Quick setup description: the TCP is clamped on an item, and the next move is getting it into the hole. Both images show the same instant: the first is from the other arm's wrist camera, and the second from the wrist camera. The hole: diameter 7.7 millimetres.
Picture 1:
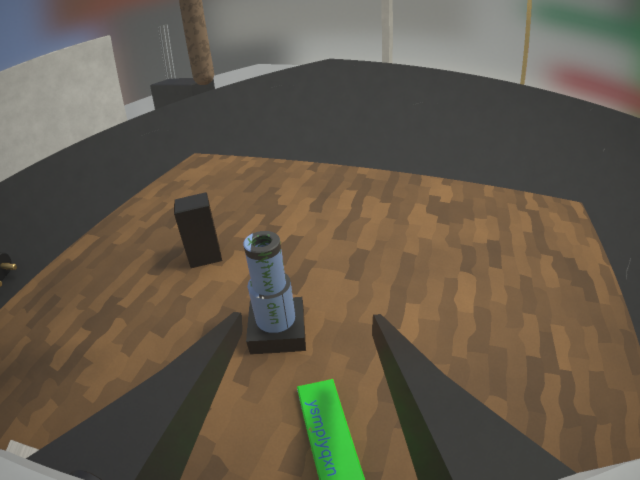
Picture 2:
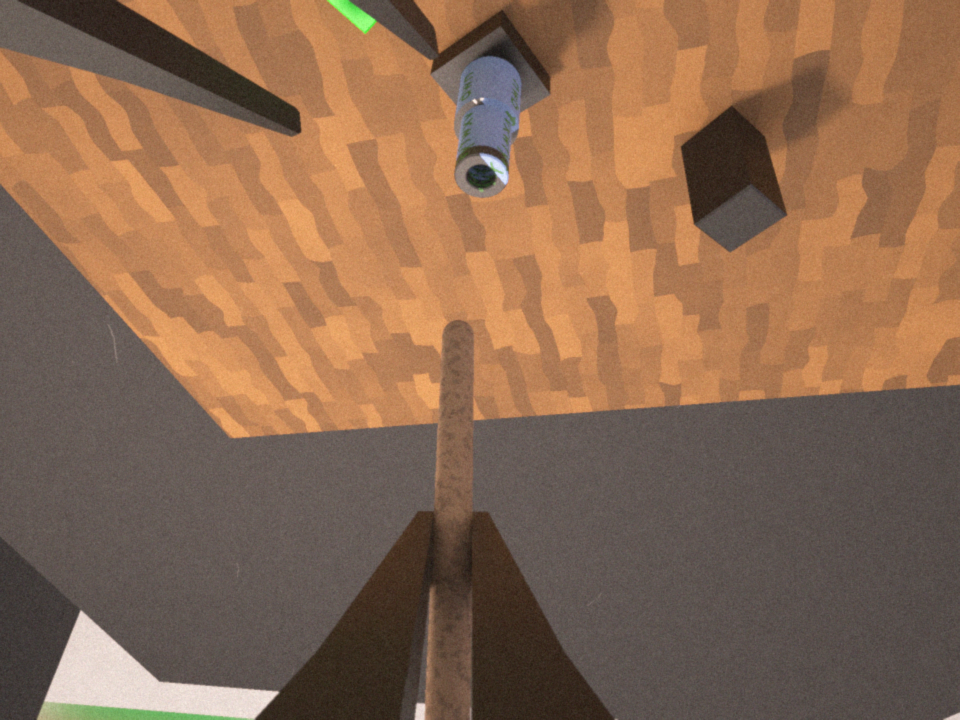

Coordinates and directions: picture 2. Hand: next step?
Swing the item's rear end 4° to the left, pivoting on its tip. Shift the item 0.2 cm to the right and 1.3 cm further from the camera. Then guide it straight in.
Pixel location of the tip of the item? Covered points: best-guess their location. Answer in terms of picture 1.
(205, 84)
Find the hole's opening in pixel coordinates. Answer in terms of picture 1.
(261, 240)
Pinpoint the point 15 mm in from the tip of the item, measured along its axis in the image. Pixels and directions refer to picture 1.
(195, 33)
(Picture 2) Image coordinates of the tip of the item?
(458, 324)
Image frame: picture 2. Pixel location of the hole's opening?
(481, 177)
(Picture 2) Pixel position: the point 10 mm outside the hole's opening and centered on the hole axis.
(478, 202)
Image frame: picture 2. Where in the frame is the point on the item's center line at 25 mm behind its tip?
(455, 432)
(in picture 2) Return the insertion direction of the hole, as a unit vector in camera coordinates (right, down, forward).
[0.07, -0.78, 0.62]
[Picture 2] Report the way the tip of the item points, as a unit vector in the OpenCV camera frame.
[0.00, -0.78, 0.62]
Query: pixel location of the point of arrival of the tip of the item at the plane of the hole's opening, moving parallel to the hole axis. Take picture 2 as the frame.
(479, 132)
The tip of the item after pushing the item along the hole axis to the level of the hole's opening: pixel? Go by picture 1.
(238, 260)
